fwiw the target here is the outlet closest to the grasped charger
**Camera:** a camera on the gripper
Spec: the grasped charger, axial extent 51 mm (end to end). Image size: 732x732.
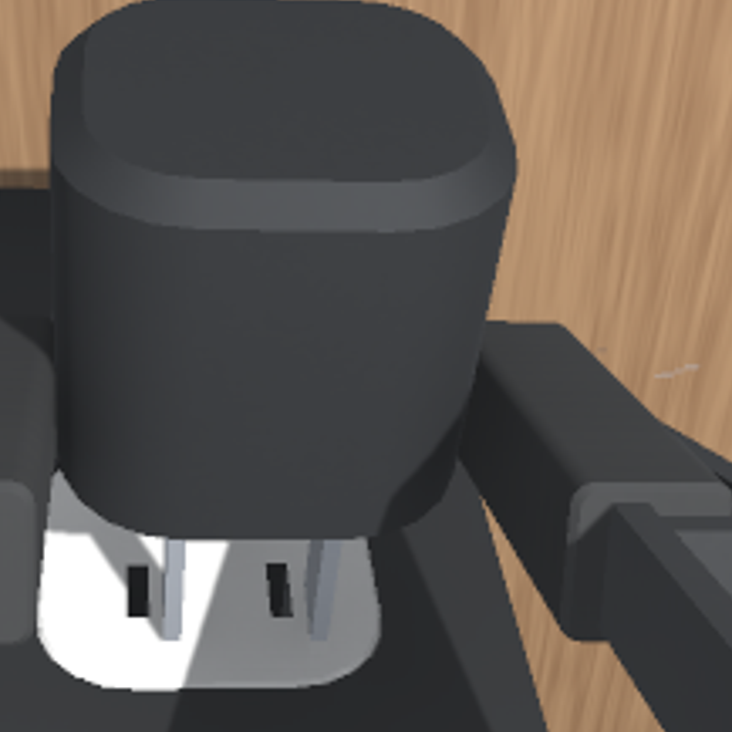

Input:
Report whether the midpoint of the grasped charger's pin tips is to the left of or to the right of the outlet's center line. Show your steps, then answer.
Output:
Tip at [240, 569], outlet at [206, 551]
Gap along the axis ≈ 1.0 mm
Pushed straight in, it lands at [239, 578]
Its miss has a component of 35.1 px right
Scale that way ≈ 10.9 px/mm
Offset = 35.1 / 10.9 = 3.2 mm
=> right

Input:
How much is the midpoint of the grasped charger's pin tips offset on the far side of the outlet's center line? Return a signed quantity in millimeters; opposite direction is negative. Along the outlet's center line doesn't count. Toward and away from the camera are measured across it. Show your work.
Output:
Tip at [240, 569], outlet at [206, 551]
Gap along the axis ≈ 1.0 mm
Pushed straight in, it lands at [239, 578]
Its miss has a component of 24.8 px to the near side
Scale that way ≈ 7.56 px/mm
Offset = 24.8 / 7.56 = 3.3 mm
=> -3.3

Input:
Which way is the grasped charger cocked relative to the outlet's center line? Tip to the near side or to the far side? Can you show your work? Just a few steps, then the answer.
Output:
Tip at [240, 569]
50 mm back along its center line: [281, 97]
If it were straight, that would be at [278, 61]
The difference has a component of 32.3 px to the near side
At about 6.14 px/mm, that's 32.3 / 6.14 = 5.3 mm
Its back end leans asin(5.3 / 50) = 6° that way, so its tip points to the far side
=> far side
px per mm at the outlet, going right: 10.8
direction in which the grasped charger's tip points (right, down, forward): [-0.06, 0.75, 0.65]
